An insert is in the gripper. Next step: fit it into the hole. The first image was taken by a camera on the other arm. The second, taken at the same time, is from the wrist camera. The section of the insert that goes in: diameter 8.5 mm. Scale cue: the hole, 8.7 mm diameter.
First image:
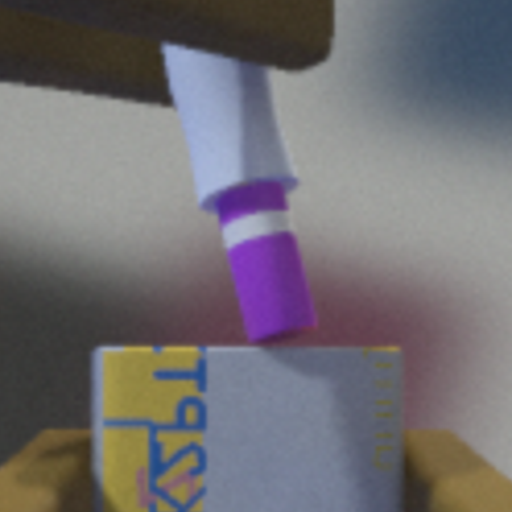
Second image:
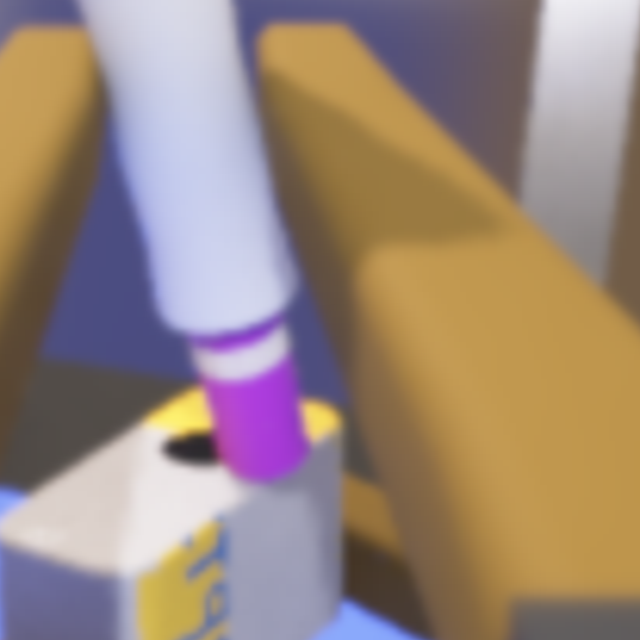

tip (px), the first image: (284, 335)
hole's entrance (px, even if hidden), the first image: (287, 352)
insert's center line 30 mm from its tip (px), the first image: (224, 95)
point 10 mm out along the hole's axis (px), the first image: (287, 272)
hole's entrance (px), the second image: (205, 447)
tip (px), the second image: (266, 454)
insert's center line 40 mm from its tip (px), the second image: (171, 63)
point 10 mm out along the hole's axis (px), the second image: (201, 349)
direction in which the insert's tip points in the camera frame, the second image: [0.23, 0.89, 0.40]
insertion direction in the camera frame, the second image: [0.05, 0.97, 0.25]
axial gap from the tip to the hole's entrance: 1 mm
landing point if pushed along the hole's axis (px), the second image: (266, 467)
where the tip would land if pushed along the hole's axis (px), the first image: (284, 347)
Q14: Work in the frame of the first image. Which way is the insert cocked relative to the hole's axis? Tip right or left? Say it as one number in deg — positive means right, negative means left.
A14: +14
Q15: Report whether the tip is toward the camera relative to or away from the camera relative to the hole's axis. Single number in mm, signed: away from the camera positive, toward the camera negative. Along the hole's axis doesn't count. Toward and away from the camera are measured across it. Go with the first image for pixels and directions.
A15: -7
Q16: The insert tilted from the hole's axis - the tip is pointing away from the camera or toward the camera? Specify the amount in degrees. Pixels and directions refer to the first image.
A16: toward, 3°
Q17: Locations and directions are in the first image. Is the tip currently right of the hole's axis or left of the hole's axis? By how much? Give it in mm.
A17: 0 mm
